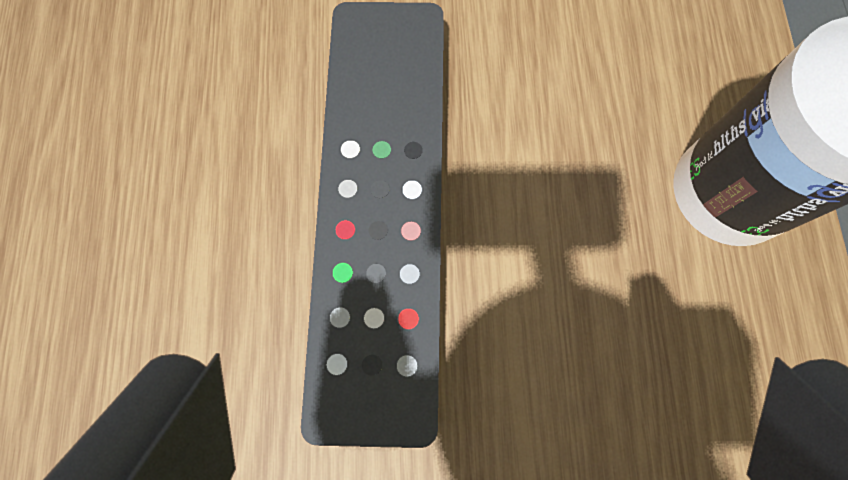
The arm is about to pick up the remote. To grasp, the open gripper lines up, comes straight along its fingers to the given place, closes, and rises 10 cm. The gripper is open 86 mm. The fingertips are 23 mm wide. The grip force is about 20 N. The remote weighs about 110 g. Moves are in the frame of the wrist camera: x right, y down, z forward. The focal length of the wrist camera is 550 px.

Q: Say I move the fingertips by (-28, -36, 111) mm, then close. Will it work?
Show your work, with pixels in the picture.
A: Open fingertips: (259, 218) and (495, 219)
Their height above the table: 20 mm
Way in: clear.
The fingers overlap it by 6 mm from their tips.
Width at the pads: 45 mm
Once gripped, the pads press on it head-on.
Weight: about 110 g
Center of mass: (381, 207)
The pads can hold that.
Answer: Yes.

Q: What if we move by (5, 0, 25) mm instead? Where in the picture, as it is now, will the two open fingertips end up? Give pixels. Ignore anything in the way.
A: (296, 375) and (711, 378)

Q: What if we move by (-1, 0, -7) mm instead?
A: (204, 428) and (784, 434)

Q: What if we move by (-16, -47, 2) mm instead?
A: (136, 126) and (655, 128)

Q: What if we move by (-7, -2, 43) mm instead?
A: (264, 348) and (623, 351)
